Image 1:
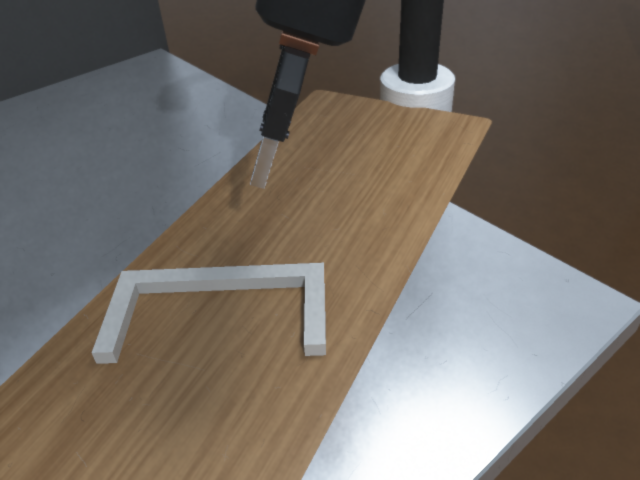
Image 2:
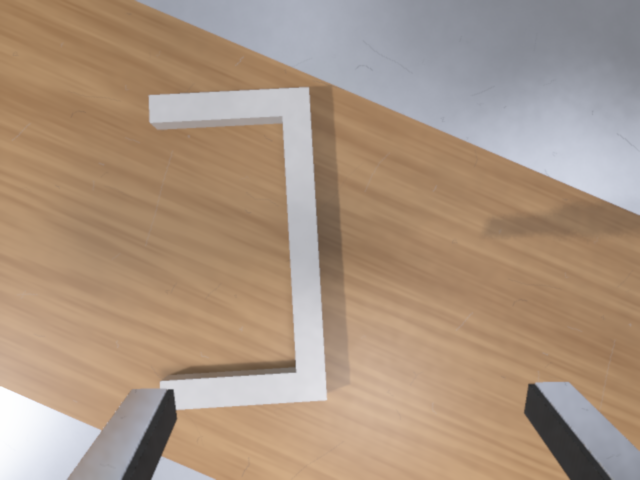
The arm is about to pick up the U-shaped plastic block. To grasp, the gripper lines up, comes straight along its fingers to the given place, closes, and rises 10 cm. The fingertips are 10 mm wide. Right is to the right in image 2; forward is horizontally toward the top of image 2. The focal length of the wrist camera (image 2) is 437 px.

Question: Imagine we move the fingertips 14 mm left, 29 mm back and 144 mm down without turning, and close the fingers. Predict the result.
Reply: A finger hits the U-shaped plastic block on the way in.

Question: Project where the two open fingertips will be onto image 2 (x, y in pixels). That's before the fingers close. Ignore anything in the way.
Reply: (228, 374) and (386, 372)

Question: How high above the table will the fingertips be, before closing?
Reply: -19 mm

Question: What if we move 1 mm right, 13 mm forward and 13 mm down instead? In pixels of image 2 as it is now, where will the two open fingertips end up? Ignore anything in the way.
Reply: (194, 346) and (506, 341)

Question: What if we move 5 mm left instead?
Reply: (156, 403) and (506, 397)

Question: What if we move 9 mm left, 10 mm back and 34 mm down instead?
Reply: (179, 399) and (450, 395)

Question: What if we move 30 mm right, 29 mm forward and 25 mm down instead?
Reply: (293, 288) and (576, 284)

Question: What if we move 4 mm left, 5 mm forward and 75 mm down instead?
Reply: (220, 336) and (433, 333)

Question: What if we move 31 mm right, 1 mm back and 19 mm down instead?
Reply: (296, 387) and (594, 382)
